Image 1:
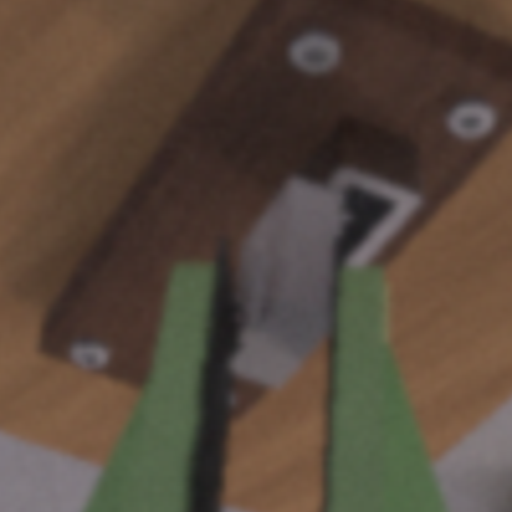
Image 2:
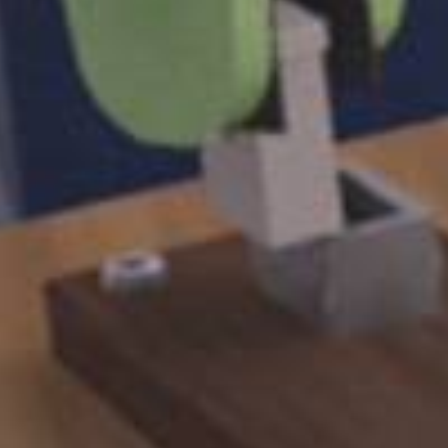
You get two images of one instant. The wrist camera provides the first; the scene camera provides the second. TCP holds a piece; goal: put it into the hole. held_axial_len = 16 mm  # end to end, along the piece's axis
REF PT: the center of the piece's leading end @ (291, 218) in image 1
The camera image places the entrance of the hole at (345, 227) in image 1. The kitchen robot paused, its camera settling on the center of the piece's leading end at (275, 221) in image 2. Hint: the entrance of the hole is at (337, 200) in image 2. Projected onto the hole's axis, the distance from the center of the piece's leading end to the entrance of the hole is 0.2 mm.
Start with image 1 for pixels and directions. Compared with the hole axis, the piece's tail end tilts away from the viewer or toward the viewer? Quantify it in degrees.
0 degrees
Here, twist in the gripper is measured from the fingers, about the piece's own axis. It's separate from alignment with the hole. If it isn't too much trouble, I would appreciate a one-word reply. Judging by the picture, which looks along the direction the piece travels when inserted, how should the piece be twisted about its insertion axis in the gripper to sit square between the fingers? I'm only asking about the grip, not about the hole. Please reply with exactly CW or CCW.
CCW
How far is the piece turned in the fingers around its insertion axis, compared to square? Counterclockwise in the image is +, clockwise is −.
-29°
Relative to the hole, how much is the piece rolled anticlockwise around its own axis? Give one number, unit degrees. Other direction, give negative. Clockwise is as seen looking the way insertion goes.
+2
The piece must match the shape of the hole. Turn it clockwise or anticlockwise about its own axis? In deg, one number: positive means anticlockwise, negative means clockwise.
-2
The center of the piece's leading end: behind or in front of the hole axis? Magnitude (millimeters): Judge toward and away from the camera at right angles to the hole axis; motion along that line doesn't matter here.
In front, 1.0 mm
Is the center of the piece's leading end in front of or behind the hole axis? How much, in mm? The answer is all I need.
In front, 1.0 mm
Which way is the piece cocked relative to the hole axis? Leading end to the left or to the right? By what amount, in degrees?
0 degrees
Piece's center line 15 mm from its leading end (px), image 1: (281, 337)
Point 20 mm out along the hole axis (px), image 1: (338, 388)
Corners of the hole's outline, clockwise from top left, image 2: (270, 188), (343, 170), (407, 213), (332, 232)
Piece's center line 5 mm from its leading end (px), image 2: (267, 155)
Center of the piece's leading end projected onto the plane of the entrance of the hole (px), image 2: (276, 223)
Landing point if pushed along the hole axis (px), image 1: (291, 217)
